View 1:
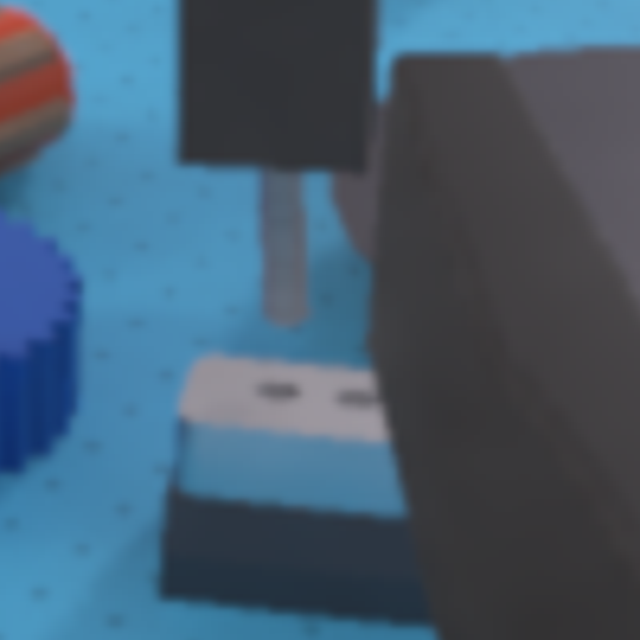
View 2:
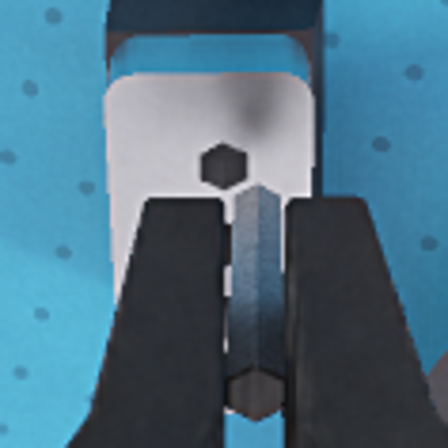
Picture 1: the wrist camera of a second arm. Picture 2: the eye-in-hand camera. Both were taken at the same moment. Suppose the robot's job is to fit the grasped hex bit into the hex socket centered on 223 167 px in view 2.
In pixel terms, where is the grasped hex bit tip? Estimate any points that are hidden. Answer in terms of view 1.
x=286, y=319
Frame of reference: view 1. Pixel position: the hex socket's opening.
x=277, y=391
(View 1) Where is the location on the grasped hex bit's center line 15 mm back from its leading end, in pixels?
x=281, y=186
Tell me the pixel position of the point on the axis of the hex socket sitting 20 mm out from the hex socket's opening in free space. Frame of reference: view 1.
x=293, y=213
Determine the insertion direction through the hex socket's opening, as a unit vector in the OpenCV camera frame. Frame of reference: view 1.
[-0.06, 0.98, 0.17]
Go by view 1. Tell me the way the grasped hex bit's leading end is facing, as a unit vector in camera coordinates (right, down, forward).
[0.05, 0.98, 0.17]
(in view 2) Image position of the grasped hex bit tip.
x=257, y=207
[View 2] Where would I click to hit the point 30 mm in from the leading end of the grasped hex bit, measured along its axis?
x=256, y=384
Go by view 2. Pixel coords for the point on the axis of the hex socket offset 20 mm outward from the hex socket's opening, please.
x=223, y=289
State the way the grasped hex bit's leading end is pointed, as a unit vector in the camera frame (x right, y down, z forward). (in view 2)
[-0.02, -0.34, 0.94]
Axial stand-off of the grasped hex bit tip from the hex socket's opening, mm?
7 mm
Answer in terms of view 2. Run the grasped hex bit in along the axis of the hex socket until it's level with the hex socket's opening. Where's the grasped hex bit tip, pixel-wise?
x=256, y=167
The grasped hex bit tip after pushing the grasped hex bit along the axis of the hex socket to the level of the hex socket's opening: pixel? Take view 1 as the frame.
x=280, y=380
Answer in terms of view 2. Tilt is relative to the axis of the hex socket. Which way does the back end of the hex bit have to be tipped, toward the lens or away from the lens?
Away from the lens
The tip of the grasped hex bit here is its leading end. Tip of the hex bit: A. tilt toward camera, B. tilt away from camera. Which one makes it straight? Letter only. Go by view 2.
A
